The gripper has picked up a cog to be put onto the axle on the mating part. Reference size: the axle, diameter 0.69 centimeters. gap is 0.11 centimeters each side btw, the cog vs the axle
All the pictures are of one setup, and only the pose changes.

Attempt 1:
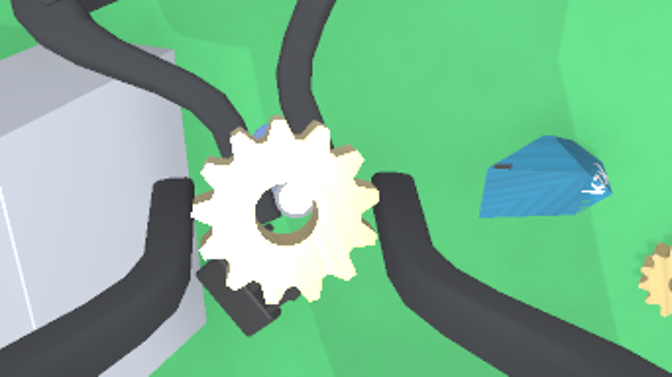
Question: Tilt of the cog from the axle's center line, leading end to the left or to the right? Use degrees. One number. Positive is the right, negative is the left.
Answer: -1.0
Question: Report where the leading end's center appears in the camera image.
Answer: x=283, y=204
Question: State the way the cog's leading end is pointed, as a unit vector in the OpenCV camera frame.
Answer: [-0.03, -0.25, 0.97]

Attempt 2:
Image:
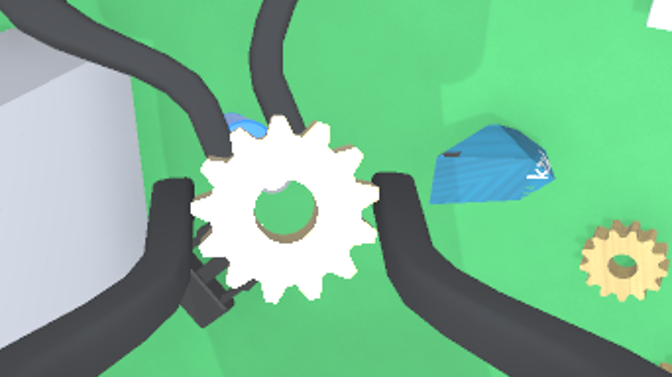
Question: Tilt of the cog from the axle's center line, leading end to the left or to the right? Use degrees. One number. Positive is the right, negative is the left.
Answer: 4.2
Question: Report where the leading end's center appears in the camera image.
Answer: x=283, y=204
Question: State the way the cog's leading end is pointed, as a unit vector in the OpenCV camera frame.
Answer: [-0.02, -0.20, 0.98]

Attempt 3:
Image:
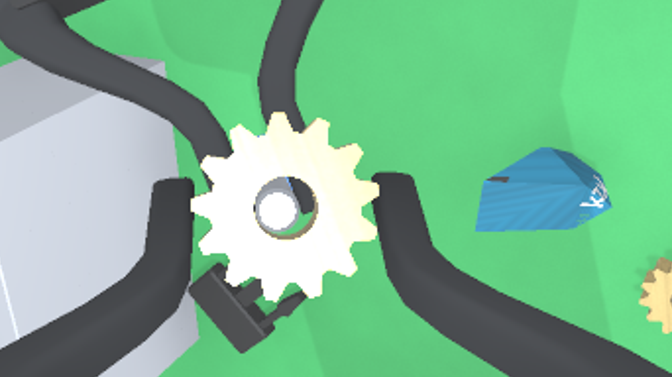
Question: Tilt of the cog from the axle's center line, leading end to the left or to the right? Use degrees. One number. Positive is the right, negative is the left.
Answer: 0.1
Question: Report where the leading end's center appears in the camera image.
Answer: x=283, y=204
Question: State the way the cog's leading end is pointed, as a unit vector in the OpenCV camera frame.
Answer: [-0.01, -0.13, 0.99]

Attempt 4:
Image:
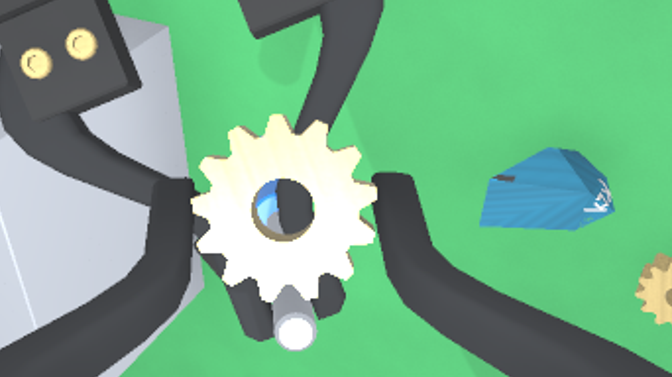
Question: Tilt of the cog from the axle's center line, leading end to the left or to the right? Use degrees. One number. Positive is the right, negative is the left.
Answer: 4.9
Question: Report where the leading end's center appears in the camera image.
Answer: x=286, y=204
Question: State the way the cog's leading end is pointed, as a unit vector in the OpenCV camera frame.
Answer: [0.09, -0.17, 0.98]
